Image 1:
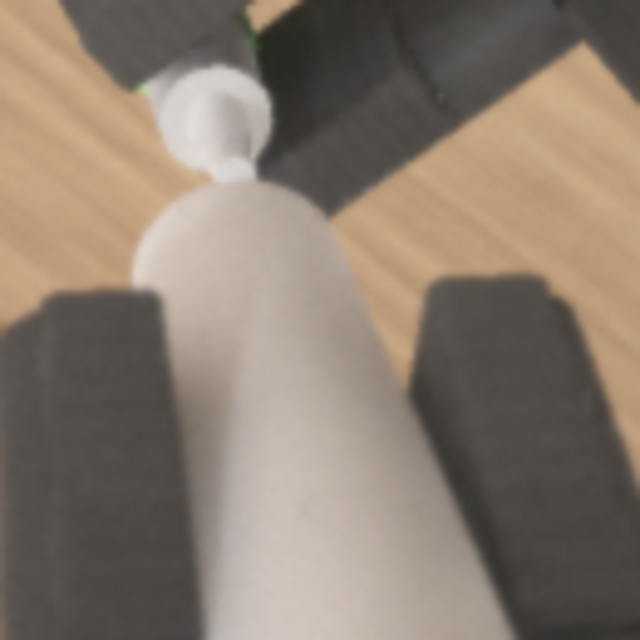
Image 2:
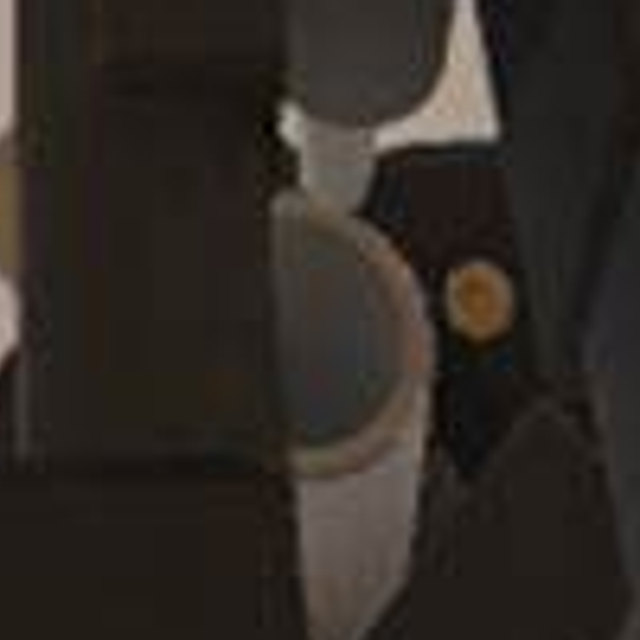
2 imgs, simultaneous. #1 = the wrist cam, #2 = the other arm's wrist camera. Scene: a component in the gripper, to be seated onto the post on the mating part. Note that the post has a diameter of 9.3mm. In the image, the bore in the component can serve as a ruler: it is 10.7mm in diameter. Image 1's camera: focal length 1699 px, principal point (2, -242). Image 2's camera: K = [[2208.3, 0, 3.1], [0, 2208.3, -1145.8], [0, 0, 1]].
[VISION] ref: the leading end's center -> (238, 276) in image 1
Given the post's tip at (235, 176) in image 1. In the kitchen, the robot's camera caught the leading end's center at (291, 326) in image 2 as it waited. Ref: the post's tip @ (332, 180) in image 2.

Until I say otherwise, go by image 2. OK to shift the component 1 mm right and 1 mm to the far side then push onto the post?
Not yet. That move goes the wrong way. Shift the component 1 mm right and 1 mm to the near side. Then guide it straight on.
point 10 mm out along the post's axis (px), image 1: (259, 245)
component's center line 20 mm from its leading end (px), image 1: (299, 479)
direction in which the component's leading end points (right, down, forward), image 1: [-0.02, -0.21, 0.98]
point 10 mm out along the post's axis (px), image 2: (319, 320)
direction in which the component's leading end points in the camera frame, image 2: [-0.01, -0.90, -0.44]
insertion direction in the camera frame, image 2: [0.00, -0.90, -0.43]
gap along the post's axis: 13 mm
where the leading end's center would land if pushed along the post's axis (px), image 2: (307, 145)
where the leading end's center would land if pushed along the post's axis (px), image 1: (208, 181)
